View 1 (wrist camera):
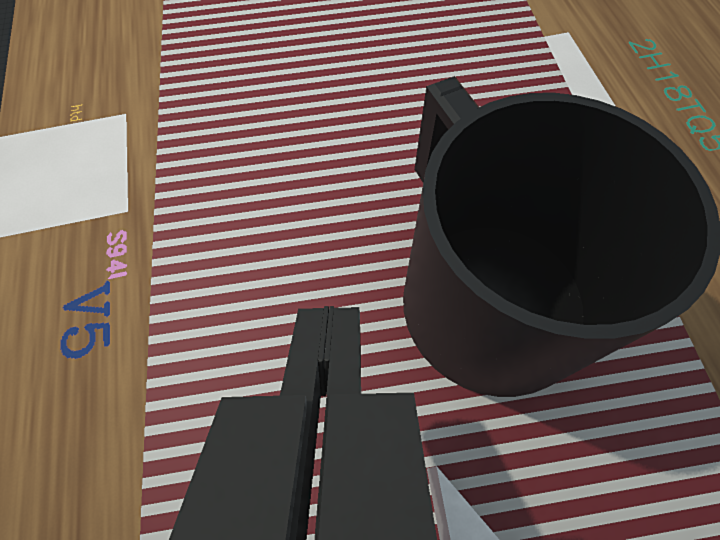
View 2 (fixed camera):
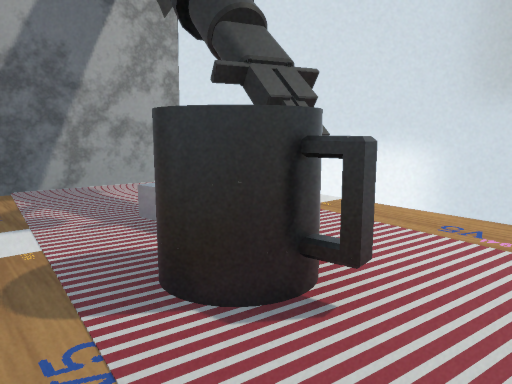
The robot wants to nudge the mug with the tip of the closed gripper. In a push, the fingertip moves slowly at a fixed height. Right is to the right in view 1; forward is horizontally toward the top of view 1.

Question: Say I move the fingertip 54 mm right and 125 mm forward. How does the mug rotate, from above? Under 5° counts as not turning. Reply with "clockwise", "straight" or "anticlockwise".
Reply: clockwise
